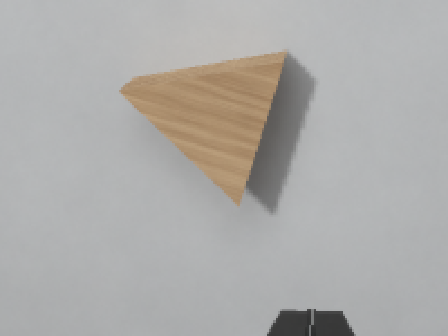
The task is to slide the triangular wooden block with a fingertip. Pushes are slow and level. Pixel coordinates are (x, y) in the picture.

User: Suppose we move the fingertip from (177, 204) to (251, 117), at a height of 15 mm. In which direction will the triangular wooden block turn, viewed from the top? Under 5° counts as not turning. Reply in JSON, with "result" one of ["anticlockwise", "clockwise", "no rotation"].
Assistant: {"result": "anticlockwise"}
